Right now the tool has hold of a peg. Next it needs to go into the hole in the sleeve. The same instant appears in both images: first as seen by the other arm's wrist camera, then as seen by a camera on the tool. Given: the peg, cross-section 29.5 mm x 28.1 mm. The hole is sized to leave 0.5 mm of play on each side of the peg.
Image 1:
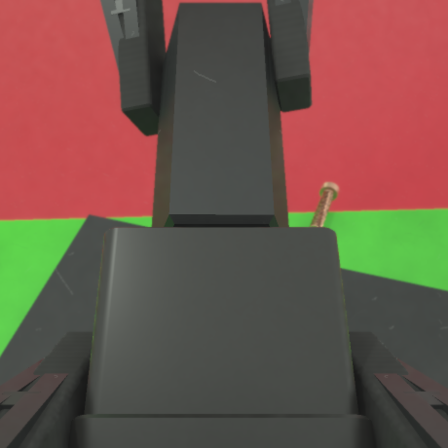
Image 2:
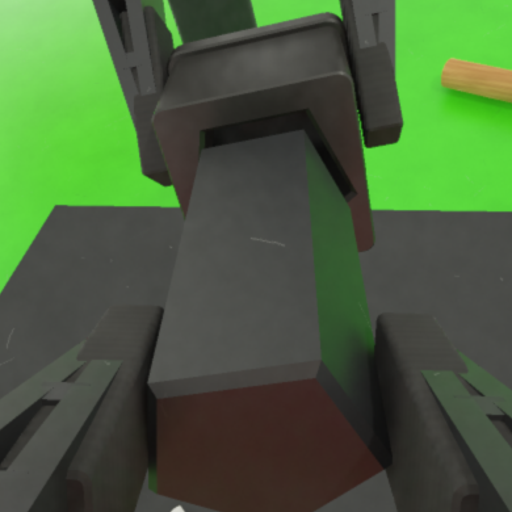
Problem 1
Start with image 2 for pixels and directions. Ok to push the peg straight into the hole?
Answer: Yes. It's lined up and straight, so push it straight in.
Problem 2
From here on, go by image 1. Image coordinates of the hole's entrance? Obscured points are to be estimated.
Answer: [219, 278]
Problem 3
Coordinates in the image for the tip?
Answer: [220, 254]
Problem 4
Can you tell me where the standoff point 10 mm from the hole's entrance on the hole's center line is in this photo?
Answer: [219, 233]
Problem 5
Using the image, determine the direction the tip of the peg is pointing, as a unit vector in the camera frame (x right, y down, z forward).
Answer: [0.00, 0.91, -0.41]
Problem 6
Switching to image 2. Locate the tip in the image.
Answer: [267, 197]
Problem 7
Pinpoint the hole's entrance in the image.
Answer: [269, 185]
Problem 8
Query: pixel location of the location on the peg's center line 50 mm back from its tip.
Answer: [260, 403]
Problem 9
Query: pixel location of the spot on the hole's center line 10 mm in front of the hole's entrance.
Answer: [268, 212]
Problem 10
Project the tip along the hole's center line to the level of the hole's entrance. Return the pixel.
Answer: [267, 184]
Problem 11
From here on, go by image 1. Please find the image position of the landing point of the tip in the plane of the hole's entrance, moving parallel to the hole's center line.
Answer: [220, 277]
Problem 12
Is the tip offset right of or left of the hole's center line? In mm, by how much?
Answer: right, 0.3 mm
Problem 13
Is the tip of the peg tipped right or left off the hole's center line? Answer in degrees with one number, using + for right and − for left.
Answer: 0
